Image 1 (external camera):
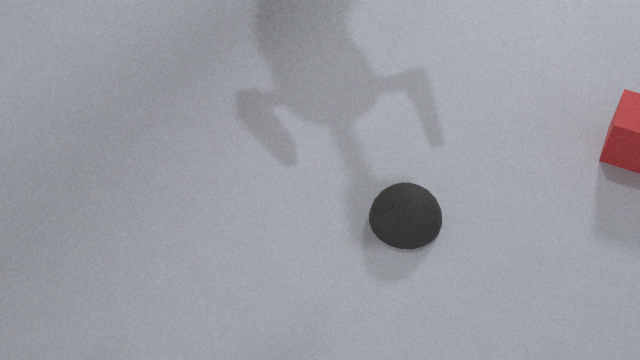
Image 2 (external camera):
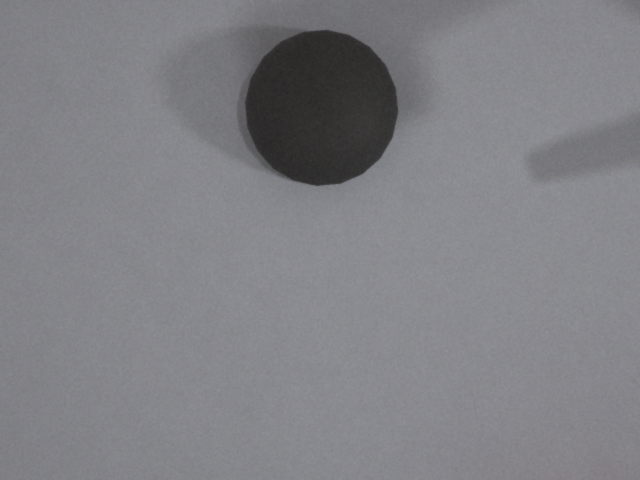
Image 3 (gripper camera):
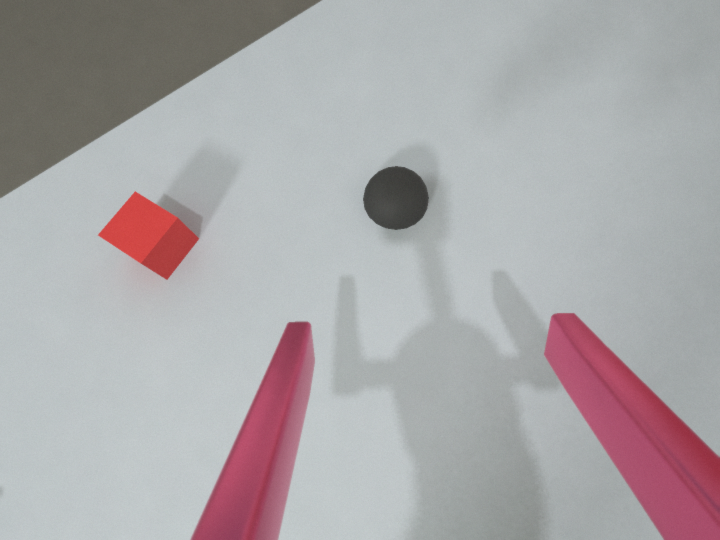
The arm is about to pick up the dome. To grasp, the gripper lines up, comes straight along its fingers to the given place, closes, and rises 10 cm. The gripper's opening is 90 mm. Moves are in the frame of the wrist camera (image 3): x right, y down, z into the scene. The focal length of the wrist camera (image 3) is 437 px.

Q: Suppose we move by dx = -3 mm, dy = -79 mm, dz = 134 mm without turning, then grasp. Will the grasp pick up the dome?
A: No.

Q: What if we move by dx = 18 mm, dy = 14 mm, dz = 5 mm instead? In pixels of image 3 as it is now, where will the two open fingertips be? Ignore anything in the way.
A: (359, 376) and (587, 369)

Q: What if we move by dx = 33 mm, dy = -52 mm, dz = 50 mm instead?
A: (390, 222) and (571, 215)
